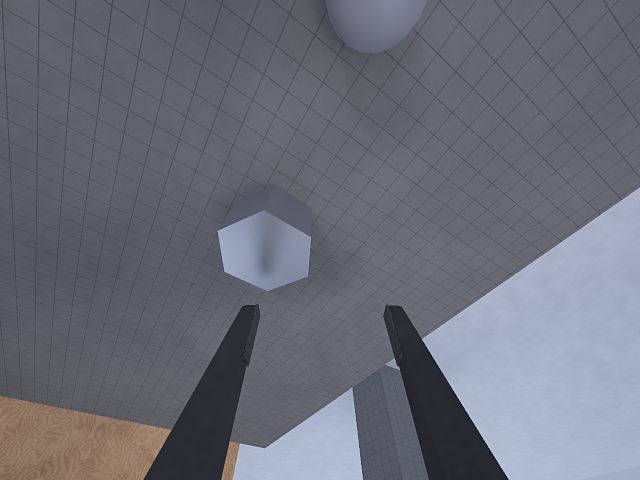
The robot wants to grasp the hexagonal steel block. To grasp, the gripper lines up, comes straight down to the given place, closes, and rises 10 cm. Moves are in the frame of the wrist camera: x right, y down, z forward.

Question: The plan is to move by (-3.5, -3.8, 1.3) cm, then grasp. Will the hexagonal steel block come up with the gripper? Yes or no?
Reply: Yes

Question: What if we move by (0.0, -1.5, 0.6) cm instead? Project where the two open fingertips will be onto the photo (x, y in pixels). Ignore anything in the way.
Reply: (261, 277) and (380, 278)

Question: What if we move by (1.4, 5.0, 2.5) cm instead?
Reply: (292, 380) and (396, 380)

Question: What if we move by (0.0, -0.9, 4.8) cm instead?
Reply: (276, 277) and (366, 278)

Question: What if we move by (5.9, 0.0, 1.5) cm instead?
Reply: (369, 302) and (479, 302)
